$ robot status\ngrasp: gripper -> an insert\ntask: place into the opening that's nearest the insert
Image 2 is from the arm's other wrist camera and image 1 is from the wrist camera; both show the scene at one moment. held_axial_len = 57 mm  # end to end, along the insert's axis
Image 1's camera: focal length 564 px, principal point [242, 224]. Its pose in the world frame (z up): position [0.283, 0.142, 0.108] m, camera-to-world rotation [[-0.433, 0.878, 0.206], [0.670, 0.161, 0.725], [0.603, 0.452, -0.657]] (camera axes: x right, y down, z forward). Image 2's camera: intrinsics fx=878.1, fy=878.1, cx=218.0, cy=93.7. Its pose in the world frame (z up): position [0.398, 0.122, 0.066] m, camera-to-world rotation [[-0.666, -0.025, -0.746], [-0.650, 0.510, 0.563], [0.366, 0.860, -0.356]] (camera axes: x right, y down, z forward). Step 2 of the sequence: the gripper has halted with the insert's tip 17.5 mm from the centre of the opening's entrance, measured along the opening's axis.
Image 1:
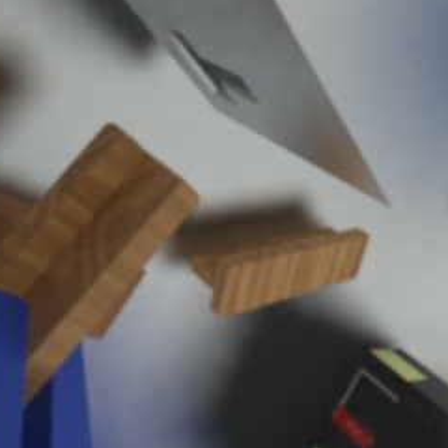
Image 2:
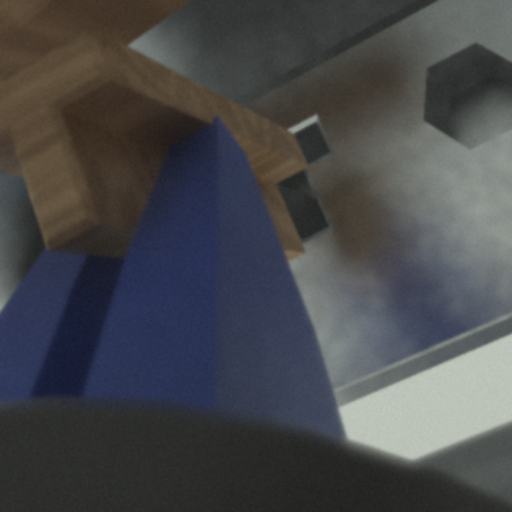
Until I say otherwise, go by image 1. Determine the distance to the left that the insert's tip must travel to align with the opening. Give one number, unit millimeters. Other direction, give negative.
3.4
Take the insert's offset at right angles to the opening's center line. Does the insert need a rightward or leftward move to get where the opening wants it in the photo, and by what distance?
Leftward, 3.4 mm
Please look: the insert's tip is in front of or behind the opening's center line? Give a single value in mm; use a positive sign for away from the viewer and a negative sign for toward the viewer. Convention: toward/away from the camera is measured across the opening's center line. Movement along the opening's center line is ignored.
-4.4
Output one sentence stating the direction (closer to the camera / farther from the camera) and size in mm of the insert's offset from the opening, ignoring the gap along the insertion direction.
The insert is 4.4 mm closer to the camera.
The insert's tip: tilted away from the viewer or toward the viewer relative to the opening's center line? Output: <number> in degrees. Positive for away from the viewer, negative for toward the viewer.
0
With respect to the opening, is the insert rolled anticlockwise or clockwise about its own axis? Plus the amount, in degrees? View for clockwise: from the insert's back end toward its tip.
0 deg
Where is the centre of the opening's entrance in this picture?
[217, 75]
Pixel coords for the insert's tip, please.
[165, 167]
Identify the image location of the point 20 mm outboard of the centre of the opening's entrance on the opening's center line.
[138, 166]
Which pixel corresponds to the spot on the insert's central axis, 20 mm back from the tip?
[82, 264]
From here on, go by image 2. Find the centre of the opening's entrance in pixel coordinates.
[291, 187]
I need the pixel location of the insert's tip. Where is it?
[268, 209]
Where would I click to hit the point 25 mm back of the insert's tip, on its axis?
[196, 190]
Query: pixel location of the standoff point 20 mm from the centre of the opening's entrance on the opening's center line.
[247, 172]
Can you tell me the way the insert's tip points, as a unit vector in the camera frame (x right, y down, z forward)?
[0.39, 0.21, 0.90]
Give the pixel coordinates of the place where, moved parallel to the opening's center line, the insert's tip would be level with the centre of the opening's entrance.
[305, 218]
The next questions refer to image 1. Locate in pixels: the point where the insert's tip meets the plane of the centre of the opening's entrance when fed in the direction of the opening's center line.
[237, 84]
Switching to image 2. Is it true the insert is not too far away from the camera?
Yes
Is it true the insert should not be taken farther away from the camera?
No
